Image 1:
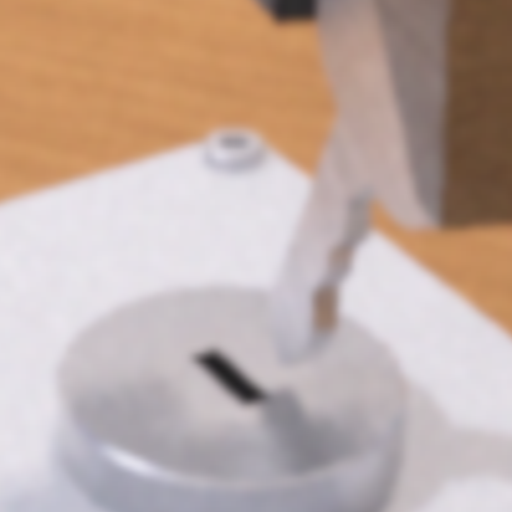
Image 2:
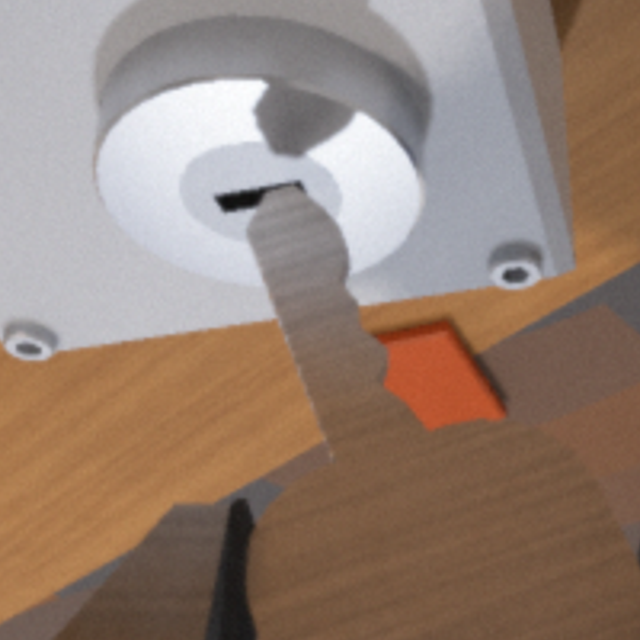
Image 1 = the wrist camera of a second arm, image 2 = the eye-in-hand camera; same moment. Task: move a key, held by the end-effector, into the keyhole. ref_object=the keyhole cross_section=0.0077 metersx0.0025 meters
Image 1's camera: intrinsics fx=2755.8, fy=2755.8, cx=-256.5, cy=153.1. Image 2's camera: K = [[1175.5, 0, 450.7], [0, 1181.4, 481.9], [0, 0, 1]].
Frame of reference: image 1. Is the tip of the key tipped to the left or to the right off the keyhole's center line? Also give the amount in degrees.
left, 12°
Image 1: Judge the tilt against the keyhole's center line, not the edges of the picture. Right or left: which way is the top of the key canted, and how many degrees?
Right, 12 degrees
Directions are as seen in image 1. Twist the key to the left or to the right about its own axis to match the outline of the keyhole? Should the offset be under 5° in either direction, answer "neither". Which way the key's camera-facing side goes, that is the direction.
right
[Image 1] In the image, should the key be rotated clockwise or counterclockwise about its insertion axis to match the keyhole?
counterclockwise
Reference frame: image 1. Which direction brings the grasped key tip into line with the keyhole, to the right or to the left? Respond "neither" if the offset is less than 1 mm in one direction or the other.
left
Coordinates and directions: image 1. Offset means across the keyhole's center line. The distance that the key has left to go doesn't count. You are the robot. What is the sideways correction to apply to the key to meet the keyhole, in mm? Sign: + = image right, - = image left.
-4.3 mm
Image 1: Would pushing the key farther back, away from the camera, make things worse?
No
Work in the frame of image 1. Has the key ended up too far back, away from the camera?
No
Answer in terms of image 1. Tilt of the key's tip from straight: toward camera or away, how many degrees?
Away, 17°
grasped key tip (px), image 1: (287,354)
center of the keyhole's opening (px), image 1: (230,377)
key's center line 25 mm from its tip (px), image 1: (372,142)
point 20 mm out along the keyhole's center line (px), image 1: (237,157)
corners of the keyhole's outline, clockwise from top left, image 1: (190,357), (216,348), (271,398), (244,407)
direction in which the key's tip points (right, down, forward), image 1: [-0.09, 0.65, 0.76]
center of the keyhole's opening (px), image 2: (261,196)
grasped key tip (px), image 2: (281,197)
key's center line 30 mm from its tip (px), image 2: (412,513)
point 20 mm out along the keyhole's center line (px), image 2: (248,412)
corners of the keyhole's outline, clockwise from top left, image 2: (211,195), (300,179), (310,198), (223,213)
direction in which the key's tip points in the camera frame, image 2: [-0.36, -0.81, 0.46]
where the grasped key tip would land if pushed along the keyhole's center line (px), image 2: (283,166)
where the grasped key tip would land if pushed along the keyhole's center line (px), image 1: (286,386)
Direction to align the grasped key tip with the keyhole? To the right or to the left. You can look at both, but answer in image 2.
left
